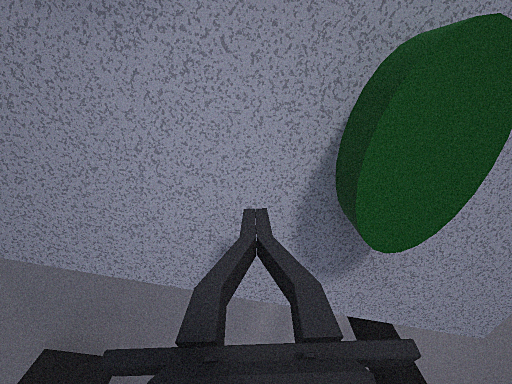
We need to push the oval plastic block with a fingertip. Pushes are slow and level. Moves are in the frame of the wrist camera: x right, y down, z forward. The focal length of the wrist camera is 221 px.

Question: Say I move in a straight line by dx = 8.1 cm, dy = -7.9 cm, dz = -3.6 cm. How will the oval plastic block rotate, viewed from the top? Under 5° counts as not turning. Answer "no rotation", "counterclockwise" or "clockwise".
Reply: clockwise

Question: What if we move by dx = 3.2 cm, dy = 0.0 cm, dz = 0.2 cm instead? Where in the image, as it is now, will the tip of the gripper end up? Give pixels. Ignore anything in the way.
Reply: [304, 218]

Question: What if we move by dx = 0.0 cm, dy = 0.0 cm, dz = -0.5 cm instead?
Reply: [255, 219]
